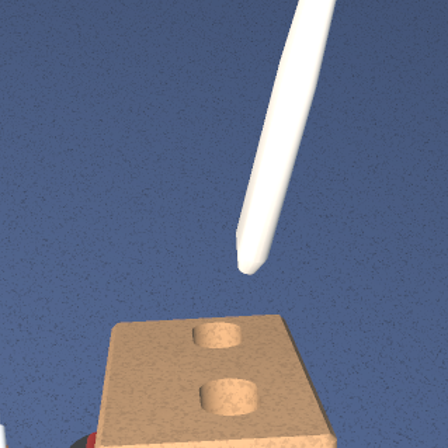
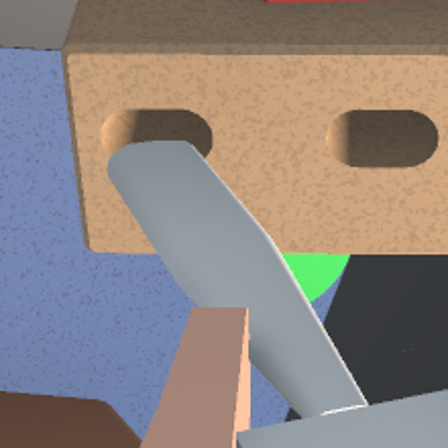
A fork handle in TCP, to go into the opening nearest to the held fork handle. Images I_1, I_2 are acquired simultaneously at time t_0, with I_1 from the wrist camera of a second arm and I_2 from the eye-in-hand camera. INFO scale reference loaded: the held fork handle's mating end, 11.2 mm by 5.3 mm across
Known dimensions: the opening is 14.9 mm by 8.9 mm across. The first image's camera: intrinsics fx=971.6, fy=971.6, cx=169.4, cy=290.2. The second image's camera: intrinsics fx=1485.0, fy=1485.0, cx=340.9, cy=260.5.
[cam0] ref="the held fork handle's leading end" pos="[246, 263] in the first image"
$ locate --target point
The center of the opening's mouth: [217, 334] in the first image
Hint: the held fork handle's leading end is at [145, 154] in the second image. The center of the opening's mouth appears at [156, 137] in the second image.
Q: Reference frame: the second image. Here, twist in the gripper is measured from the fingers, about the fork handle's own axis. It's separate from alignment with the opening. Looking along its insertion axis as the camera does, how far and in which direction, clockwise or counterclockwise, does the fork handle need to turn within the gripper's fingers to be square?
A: It needs to turn 2° clockwise in the fingers.
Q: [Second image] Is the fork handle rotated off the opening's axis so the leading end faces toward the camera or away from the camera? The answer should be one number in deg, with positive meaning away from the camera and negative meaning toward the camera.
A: 18
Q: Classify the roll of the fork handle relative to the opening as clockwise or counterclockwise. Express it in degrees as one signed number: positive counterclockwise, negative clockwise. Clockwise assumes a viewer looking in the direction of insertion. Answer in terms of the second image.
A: 0
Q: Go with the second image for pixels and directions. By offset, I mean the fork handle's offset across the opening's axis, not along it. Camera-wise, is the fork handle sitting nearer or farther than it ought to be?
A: nearer
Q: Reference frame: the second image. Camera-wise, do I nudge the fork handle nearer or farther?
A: farther
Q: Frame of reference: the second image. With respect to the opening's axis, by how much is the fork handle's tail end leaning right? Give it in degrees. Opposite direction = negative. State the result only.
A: 16
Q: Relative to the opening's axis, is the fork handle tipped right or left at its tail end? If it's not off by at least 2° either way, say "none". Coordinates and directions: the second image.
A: right
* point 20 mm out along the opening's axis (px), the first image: [213, 225]
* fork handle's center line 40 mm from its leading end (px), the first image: [304, 47]
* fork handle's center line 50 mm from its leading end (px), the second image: [265, 316]
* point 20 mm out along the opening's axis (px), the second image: [139, 224]
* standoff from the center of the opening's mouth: 13 mm
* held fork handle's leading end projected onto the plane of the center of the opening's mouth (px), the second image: [157, 101]
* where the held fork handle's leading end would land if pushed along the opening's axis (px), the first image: [248, 333]
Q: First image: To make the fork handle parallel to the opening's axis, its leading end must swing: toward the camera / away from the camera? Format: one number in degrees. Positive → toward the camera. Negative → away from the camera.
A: 20
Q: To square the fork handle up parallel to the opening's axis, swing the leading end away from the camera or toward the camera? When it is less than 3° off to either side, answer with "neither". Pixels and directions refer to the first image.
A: toward
